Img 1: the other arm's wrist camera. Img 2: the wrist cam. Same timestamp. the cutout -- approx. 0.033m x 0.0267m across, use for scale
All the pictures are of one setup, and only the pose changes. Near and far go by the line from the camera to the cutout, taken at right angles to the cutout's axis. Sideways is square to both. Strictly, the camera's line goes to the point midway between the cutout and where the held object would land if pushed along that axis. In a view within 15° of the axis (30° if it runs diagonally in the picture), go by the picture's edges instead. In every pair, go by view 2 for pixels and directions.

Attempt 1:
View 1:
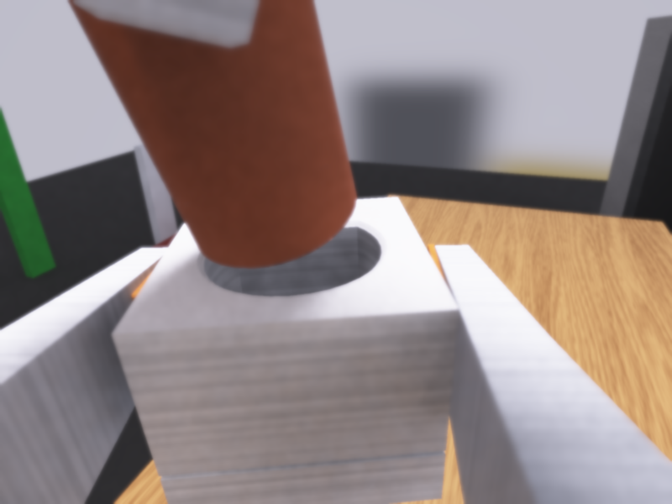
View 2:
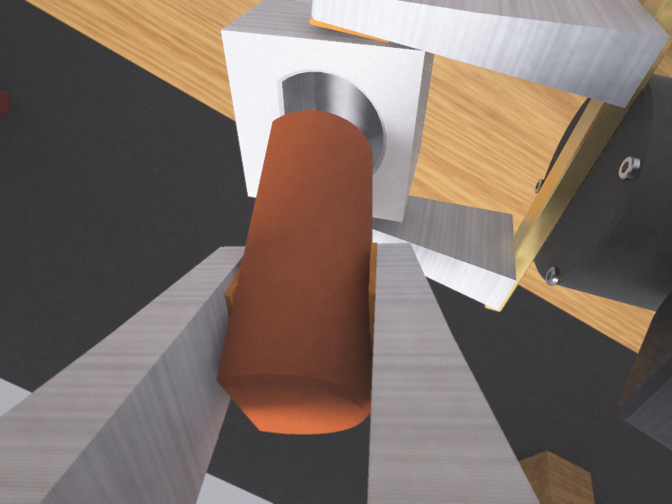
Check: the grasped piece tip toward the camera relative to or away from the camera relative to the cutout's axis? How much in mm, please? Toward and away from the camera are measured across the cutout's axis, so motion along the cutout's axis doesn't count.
away, 1.9 mm

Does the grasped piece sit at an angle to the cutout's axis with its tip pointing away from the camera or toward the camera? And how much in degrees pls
toward, 3.7°

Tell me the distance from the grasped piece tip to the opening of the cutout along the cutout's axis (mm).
6.2 mm

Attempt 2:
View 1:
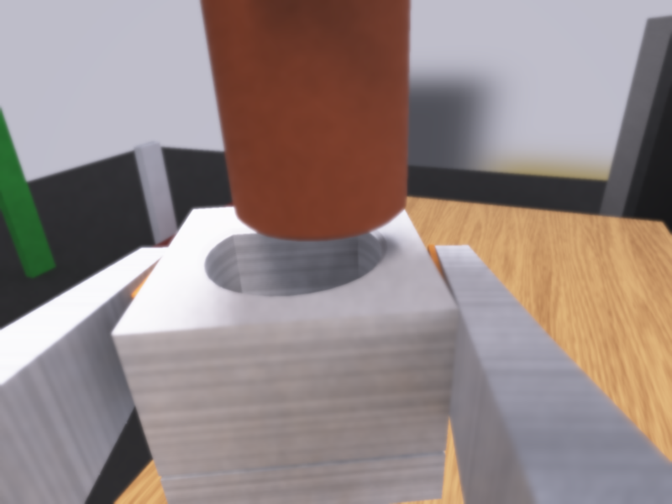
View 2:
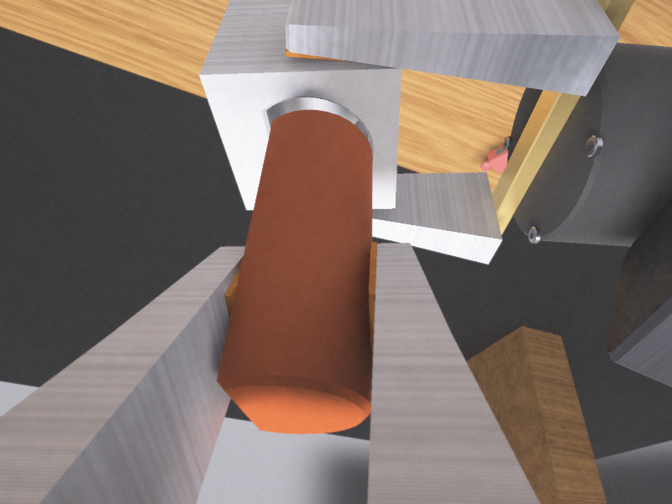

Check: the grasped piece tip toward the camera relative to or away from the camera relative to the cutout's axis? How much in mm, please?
toward, 6.1 mm

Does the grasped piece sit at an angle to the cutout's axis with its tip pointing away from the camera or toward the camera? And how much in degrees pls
toward, 0.3°

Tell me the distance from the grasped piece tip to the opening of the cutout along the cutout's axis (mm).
8.3 mm

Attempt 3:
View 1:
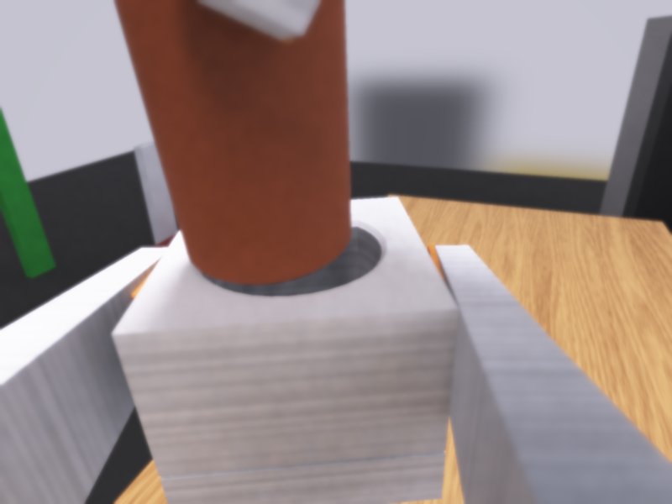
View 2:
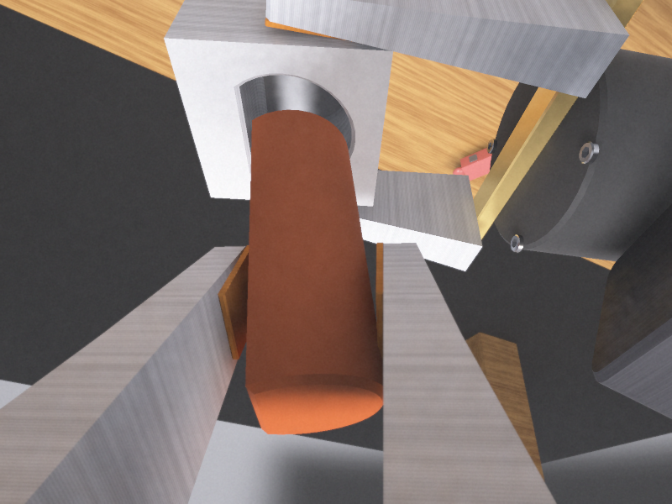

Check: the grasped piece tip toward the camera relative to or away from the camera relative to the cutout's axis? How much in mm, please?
away, 3.5 mm

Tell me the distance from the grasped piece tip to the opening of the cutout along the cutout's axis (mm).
2.6 mm

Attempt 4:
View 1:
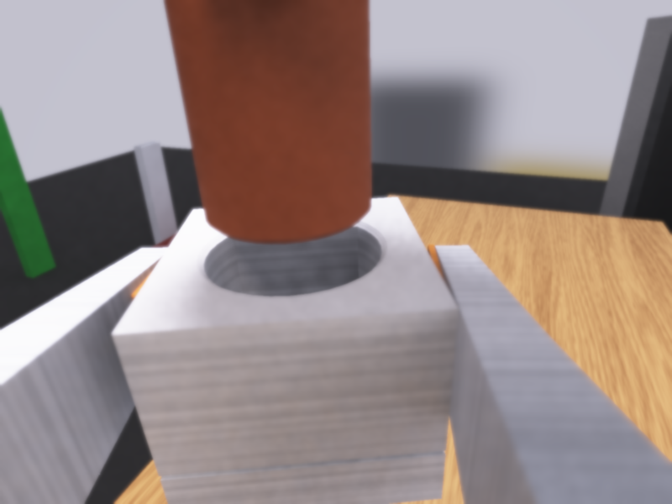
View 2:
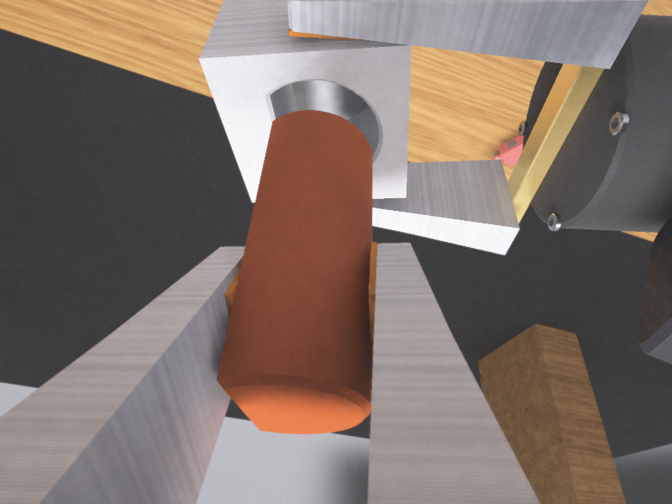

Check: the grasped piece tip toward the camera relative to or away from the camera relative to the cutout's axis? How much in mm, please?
0.0 mm

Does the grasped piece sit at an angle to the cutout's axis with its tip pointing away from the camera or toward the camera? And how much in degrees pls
0.0°

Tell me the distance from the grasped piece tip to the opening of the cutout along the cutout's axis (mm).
7.0 mm

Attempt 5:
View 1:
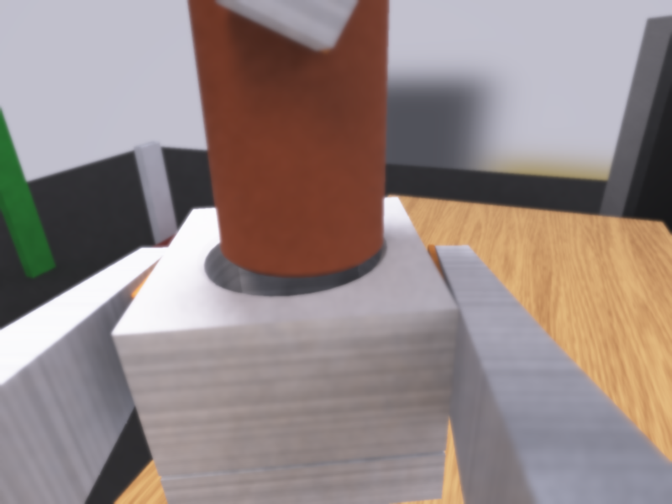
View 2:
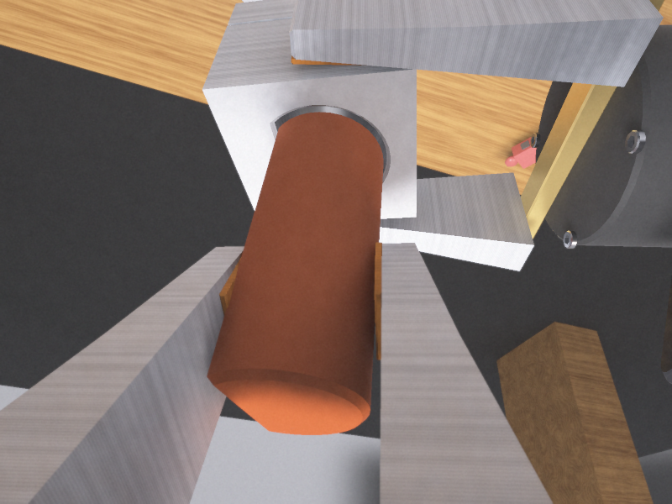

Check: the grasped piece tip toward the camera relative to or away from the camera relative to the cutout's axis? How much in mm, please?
toward, 2.1 mm

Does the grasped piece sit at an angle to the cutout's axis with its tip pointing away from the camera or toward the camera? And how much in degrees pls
away, 1.0°

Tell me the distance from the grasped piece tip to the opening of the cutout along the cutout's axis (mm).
0.8 mm
